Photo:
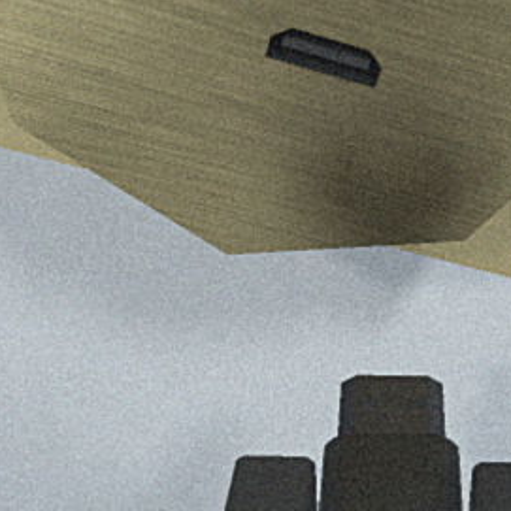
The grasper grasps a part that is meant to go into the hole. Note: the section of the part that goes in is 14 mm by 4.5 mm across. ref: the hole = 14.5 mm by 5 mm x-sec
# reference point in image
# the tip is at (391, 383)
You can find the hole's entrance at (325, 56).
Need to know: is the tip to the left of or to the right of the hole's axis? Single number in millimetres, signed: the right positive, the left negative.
11
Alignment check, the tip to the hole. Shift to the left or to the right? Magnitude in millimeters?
11 mm left
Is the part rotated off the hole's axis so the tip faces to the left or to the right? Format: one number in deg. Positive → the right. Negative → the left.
0
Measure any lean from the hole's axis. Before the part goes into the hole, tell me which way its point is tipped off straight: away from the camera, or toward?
Toward
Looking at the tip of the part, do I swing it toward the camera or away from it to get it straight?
Away
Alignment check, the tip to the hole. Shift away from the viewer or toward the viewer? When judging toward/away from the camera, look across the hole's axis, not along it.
Toward
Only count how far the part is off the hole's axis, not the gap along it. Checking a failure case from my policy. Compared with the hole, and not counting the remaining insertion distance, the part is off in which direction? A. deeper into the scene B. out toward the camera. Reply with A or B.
A
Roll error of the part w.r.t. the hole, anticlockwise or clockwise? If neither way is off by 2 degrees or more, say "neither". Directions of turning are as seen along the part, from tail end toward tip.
Anticlockwise
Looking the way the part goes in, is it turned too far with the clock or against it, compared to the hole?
Against it
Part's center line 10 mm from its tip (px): (391, 456)
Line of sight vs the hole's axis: 27 degrees
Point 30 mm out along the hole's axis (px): (298, 206)
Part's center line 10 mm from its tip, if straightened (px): (391, 449)
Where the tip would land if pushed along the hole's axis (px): (392, 319)
